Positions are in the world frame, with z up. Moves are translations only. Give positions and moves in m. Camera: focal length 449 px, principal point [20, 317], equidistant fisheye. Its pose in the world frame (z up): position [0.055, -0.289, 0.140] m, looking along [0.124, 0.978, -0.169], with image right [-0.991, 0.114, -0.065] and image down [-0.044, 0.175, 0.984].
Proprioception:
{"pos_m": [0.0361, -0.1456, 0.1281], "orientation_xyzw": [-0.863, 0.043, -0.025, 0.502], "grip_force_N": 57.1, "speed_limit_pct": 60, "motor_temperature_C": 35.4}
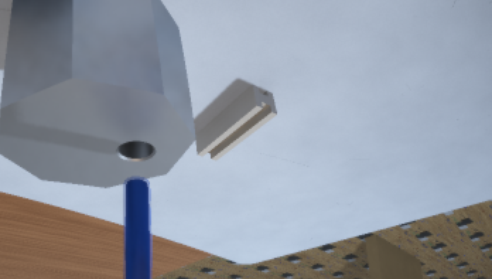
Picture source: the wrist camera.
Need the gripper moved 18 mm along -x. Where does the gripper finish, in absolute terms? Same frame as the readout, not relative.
[0.0181, -0.1456, 0.1281]
